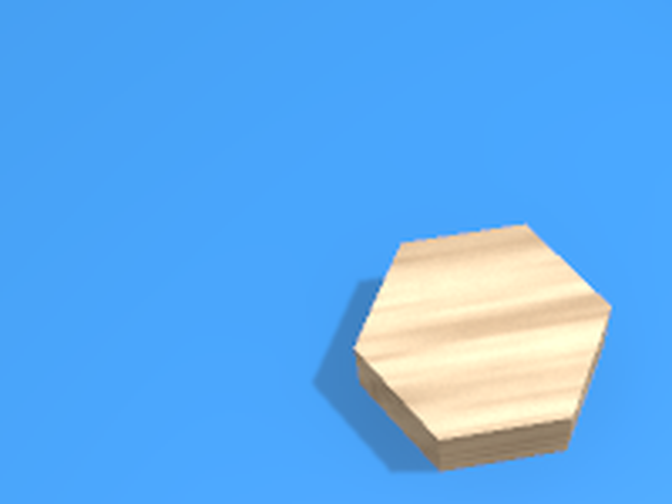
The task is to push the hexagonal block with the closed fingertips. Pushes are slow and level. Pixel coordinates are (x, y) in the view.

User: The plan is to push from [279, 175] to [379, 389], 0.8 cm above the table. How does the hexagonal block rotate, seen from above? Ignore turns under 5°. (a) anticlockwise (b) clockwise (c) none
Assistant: a
